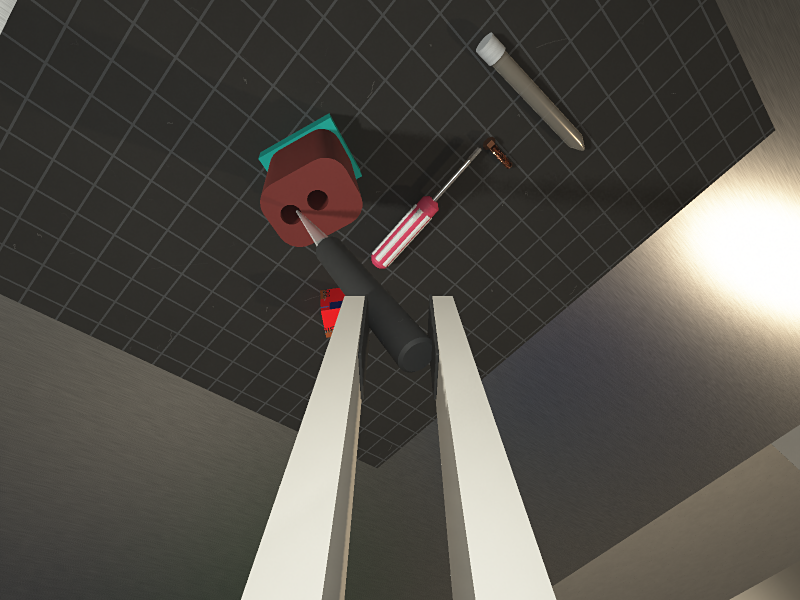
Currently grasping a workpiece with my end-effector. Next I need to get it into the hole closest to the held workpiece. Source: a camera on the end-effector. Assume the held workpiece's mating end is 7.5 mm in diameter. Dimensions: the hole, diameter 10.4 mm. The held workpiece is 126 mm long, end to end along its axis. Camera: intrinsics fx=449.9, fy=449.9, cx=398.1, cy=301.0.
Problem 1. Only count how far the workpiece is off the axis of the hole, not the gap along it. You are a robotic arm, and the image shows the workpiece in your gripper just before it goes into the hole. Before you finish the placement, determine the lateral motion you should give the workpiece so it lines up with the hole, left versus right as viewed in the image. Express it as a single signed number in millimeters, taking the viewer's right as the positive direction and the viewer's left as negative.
-3 mm
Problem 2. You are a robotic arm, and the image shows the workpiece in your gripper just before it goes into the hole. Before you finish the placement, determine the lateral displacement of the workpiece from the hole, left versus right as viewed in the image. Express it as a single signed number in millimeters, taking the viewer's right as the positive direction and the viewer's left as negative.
+3 mm
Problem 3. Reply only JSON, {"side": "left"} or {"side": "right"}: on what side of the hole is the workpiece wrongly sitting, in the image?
{"side": "right"}
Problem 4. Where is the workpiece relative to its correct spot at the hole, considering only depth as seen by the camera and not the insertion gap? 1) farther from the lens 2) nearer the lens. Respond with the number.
2
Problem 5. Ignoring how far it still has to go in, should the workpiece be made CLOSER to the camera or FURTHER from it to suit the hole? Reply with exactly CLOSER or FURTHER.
FURTHER
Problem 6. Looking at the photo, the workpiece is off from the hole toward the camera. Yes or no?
Yes
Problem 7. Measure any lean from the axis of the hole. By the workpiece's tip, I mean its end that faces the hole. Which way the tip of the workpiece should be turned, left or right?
It should be turned to the right.
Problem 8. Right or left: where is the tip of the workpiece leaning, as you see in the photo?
left
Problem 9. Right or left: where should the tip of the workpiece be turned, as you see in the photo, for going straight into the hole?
right
